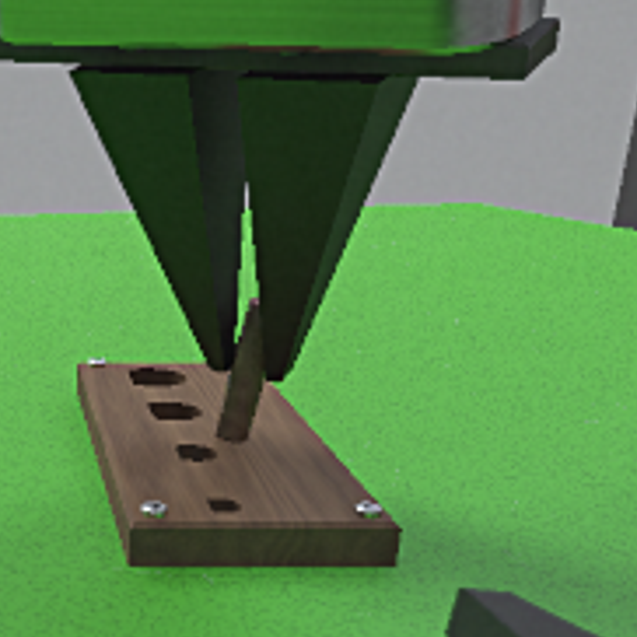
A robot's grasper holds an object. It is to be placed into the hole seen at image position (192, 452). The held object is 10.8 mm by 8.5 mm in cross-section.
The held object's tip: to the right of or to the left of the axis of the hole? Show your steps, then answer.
Tip at (226, 435), hole at (192, 452)
Gap along the axis ≈ 1.0 mm
Pushed straight in, it lands at (225, 439)
Its miss has a component of 31.9 px to the right
Scale that way ≈ 4.15 px/mm
Offset = 31.9 / 4.15 = 7.7 mm
Answer: Right

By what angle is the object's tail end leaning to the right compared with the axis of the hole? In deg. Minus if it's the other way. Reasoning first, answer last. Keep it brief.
Tip at (226, 435)
20 mm back along its center line: (248, 357)
If it were straight, that would be at (233, 356)
The difference has a component of 15.0 px to the right
At about 4.2 px/mm, that's 15.0 / 4.2 = 3.6 mm
Its tail end leans asin(3.6 / 20) = 10° that way, so its tip points to the left
Answer: 10
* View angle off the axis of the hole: 72°
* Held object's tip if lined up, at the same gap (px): (193, 448)
